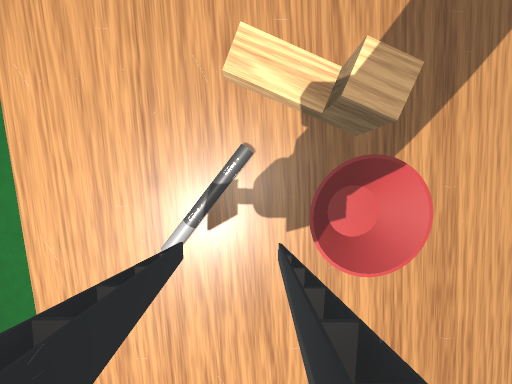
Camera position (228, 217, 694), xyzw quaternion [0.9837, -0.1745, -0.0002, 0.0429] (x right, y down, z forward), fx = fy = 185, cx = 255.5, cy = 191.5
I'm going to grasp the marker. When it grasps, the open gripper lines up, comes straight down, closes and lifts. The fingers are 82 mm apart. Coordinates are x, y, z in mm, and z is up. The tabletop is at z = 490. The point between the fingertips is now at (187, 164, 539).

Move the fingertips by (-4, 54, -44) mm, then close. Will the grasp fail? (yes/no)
no
